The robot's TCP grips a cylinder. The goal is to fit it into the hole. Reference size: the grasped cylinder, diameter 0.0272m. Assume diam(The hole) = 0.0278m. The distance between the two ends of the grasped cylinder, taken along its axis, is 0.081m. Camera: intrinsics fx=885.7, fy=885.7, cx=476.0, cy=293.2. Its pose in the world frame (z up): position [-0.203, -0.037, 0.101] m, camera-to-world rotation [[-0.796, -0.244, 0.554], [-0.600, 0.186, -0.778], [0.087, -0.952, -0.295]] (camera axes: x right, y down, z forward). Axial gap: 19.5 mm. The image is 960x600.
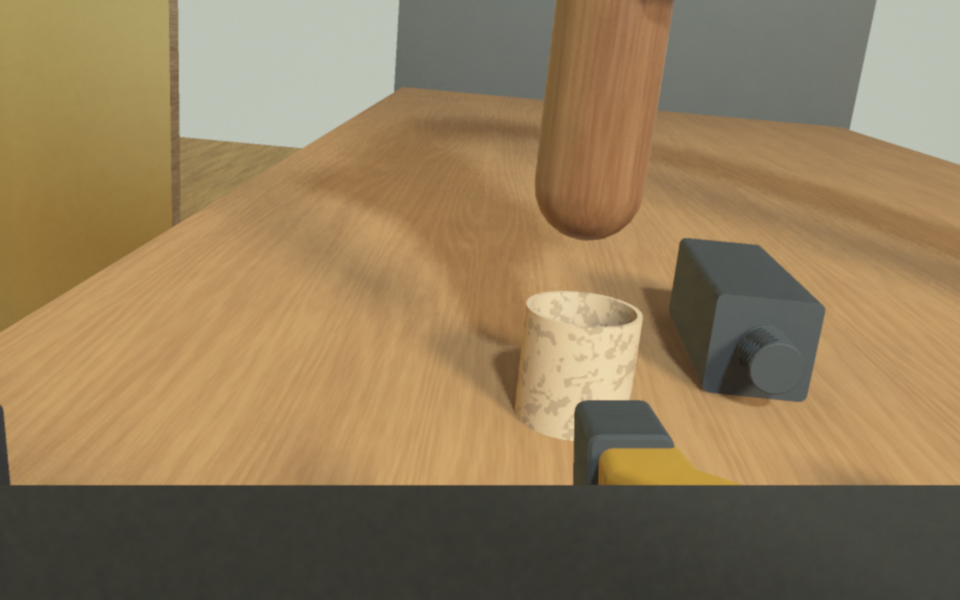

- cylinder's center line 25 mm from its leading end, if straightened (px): [594, 138]

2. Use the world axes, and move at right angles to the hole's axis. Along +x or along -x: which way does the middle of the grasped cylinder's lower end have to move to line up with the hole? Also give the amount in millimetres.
1.2 mm -x
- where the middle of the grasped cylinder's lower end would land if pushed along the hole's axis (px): [572, 310]

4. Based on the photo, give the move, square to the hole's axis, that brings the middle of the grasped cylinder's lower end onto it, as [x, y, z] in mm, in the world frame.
[-1.2, -3.9, 0.0]

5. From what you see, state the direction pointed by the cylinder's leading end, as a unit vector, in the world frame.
[0.03, -0.03, -1.00]
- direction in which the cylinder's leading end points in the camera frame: [-0.09, 0.94, 0.33]

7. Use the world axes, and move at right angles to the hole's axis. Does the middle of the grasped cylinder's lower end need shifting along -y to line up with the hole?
yes

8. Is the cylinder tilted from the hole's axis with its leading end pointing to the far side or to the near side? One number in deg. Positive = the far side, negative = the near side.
2

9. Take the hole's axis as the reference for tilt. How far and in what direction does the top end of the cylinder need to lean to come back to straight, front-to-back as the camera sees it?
2° away from the camera

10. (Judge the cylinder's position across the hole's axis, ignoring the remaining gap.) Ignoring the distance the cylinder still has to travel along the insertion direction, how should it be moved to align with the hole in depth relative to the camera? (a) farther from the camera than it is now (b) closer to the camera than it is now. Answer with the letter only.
a
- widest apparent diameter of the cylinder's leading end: 21 px
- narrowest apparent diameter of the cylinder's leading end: 5 px
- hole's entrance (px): [584, 308]

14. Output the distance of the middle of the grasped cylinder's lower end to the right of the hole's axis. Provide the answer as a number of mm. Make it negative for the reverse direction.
-2.9
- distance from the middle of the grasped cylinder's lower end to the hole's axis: 4.1 mm
